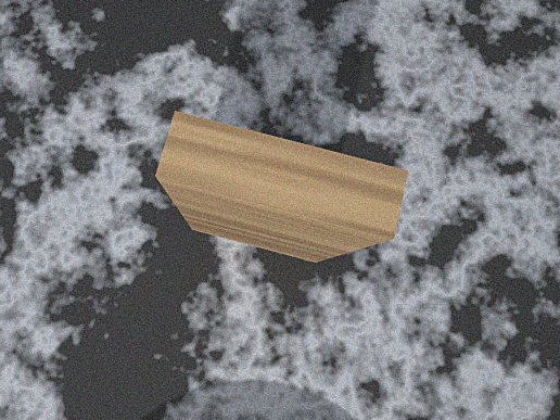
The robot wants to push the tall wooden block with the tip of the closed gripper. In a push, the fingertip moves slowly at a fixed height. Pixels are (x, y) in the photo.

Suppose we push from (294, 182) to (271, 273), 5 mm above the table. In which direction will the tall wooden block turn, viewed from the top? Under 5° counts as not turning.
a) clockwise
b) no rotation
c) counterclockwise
a

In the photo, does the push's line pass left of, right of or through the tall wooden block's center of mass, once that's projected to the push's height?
Right of it

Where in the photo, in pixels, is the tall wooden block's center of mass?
(266, 209)

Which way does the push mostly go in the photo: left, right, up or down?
down
